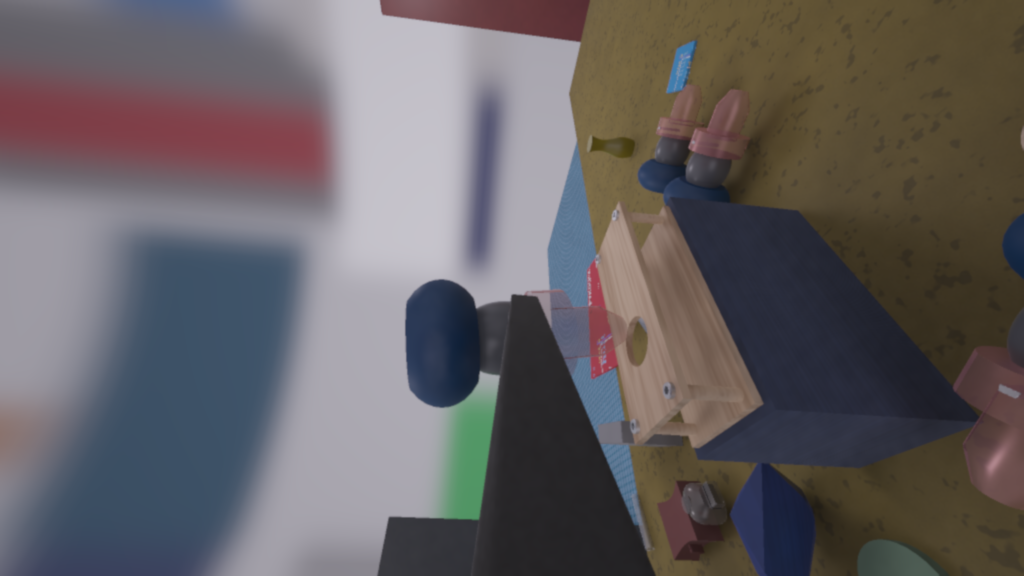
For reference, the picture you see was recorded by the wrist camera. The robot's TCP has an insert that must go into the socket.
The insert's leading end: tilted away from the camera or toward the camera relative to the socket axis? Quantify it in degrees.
away, 7°

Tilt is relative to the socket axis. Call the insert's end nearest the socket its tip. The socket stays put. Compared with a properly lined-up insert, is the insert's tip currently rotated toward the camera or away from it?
The tip is rotated 7° away from the camera.

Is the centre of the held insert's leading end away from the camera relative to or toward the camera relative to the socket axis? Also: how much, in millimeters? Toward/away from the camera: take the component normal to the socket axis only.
toward, 15 mm

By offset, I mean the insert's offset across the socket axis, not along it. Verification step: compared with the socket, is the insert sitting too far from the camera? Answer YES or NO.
NO

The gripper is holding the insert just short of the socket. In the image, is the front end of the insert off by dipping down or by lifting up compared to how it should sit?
up

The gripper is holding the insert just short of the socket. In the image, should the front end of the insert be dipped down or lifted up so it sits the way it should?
down
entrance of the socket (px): [636, 341]
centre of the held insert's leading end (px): [621, 329]
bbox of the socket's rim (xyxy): [626, 315, 647, 366]
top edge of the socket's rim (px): [637, 315]
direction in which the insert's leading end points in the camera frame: [0.98, -0.04, 0.21]
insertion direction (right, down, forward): [0.99, 0.08, 0.07]
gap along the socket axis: 13 mm
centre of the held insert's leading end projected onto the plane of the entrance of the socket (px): [652, 331]
